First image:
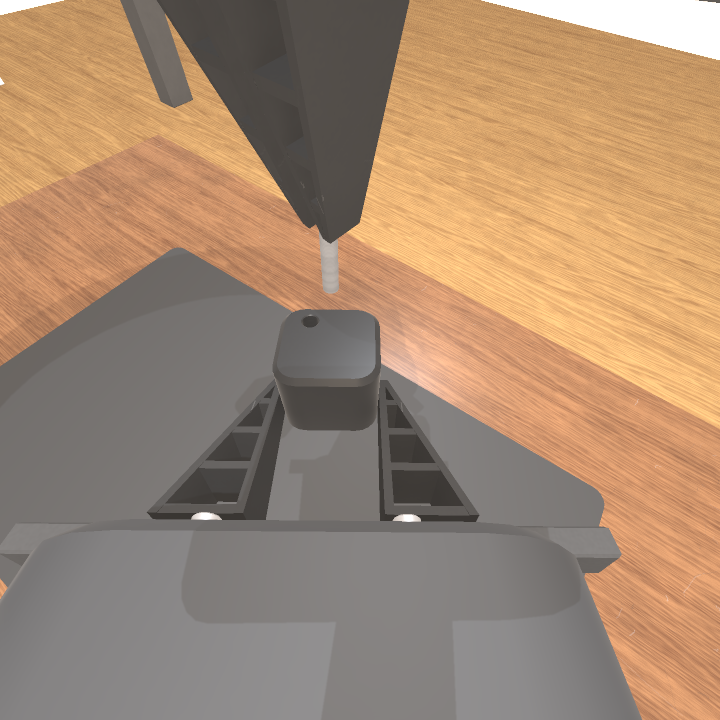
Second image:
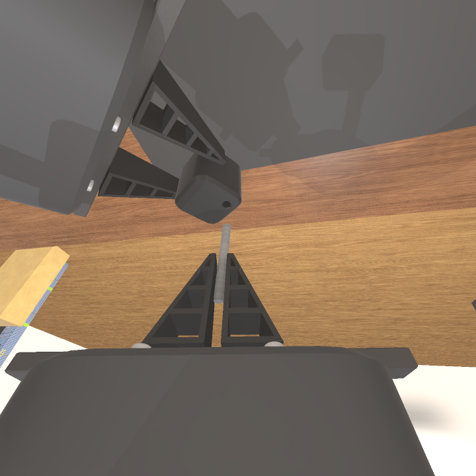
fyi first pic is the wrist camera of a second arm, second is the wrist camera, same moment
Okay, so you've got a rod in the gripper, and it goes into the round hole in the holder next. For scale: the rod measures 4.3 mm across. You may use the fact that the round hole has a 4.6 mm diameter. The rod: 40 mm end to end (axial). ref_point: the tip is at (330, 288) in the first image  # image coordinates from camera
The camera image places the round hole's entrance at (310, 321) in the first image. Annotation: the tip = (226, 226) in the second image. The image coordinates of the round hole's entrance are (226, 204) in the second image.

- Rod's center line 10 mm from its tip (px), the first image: (329, 257)
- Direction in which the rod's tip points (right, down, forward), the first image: [-0.05, 0.57, 0.82]
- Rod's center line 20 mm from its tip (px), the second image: (223, 260)
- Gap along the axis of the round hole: 7.7 mm
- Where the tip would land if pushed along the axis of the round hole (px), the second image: (227, 215)
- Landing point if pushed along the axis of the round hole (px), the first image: (332, 309)
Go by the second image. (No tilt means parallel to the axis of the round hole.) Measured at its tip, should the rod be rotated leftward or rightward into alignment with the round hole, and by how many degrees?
Leftward, 3°
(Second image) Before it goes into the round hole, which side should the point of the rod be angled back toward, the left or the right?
It should be angled back toward the left.
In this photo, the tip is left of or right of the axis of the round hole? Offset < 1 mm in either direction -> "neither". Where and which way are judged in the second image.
neither
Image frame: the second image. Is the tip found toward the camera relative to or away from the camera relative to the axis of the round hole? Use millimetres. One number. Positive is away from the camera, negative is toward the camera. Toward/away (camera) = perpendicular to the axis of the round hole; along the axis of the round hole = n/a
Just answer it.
7.7
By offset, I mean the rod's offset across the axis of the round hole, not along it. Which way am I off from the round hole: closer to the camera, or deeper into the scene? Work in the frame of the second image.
Deeper into the scene.
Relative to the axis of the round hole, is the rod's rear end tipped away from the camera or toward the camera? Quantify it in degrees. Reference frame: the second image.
1 degree toward
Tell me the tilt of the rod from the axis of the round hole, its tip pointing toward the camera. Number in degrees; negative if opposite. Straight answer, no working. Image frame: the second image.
-1
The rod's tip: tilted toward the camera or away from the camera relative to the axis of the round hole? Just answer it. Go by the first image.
Away
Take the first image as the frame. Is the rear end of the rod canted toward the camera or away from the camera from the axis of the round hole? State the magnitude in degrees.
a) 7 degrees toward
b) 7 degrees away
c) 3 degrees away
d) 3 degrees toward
d
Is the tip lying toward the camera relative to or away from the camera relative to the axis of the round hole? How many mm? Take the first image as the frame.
3.9 mm away
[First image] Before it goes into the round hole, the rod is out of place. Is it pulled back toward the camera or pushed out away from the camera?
Pushed out
